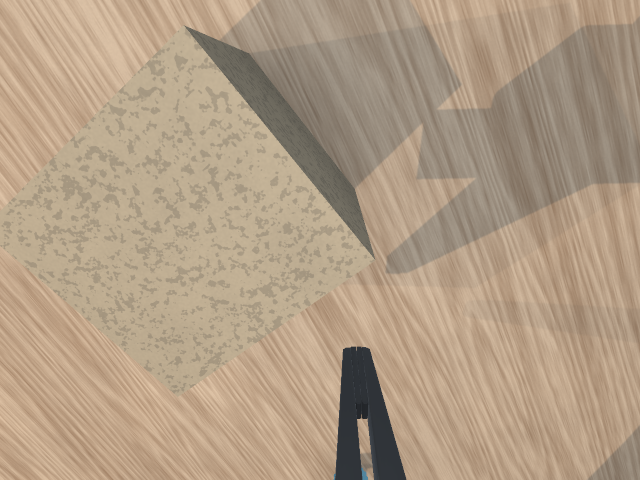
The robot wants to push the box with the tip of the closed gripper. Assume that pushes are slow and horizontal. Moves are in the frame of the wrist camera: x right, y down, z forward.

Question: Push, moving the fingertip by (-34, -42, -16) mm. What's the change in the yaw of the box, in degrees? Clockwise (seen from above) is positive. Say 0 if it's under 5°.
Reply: 0

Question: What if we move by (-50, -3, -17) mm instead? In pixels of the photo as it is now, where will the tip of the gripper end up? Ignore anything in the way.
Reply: (212, 360)

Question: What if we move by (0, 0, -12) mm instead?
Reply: (359, 363)

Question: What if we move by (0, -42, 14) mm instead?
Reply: (352, 244)
